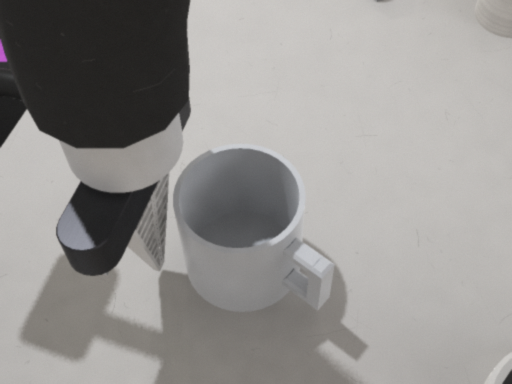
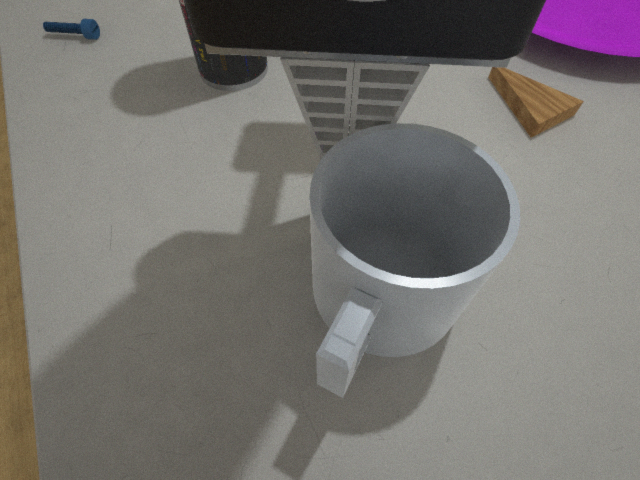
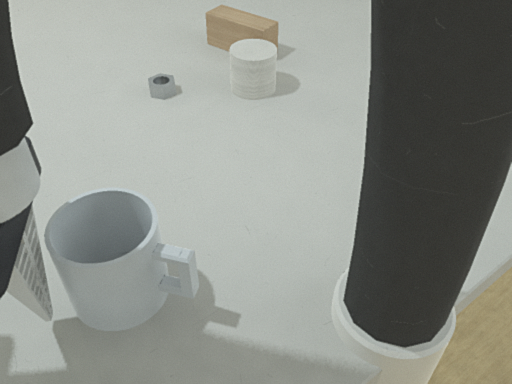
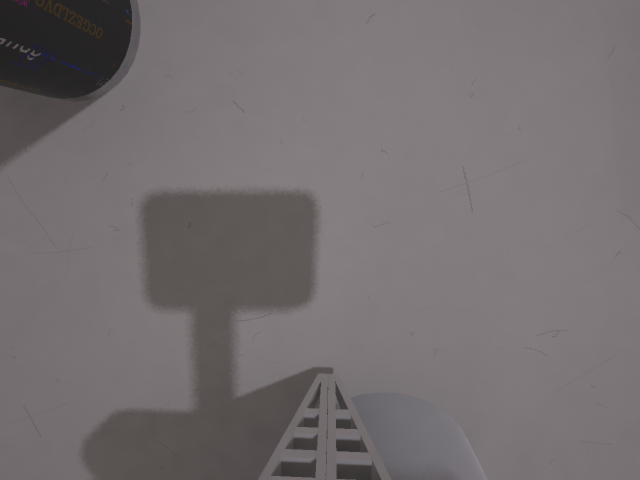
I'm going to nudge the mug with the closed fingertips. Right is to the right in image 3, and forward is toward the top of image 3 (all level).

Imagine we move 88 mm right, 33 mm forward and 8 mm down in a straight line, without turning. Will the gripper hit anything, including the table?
Yes.
